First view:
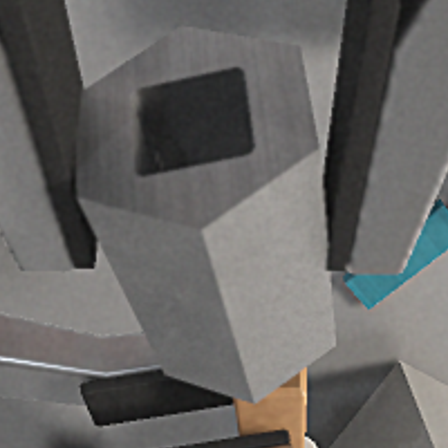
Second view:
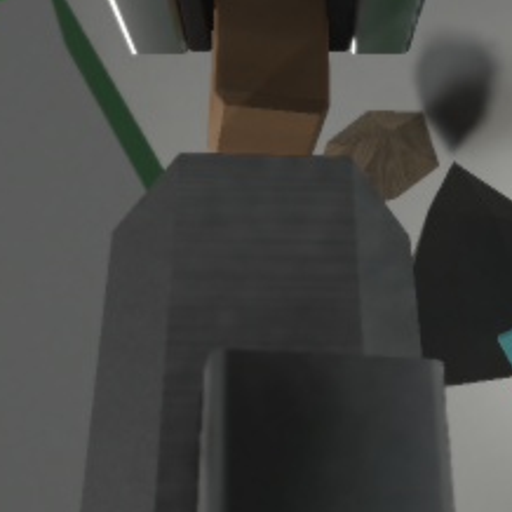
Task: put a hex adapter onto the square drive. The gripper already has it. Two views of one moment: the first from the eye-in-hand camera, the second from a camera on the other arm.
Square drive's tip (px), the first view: (269, 361)
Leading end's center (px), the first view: (244, 319)
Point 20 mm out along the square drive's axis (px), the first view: (264, 264)
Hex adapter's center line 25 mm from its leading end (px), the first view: (201, 161)
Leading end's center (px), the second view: (263, 230)
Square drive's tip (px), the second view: (265, 136)
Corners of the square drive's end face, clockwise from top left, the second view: (223, 104), (321, 114), (303, 164), (215, 156)
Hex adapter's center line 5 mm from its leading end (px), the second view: (262, 288)
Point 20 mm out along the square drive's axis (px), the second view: (262, 361)
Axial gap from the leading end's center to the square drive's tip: 10.4 mm
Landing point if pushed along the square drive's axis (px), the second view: (265, 118)
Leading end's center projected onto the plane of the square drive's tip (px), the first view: (249, 364)

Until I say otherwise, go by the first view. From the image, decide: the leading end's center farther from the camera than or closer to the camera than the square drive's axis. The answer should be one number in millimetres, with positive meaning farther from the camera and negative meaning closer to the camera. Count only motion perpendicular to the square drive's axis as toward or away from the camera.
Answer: -0.3

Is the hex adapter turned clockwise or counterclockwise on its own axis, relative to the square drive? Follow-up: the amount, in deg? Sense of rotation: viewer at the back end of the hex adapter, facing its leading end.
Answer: Counterclockwise, 7°

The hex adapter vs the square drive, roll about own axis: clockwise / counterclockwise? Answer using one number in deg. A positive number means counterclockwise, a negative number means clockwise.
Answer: 7

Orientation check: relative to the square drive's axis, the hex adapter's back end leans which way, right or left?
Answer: Left

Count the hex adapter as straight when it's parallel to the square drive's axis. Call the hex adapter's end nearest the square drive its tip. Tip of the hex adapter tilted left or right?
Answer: Right

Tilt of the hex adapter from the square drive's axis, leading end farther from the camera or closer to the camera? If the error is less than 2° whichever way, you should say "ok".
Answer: ok
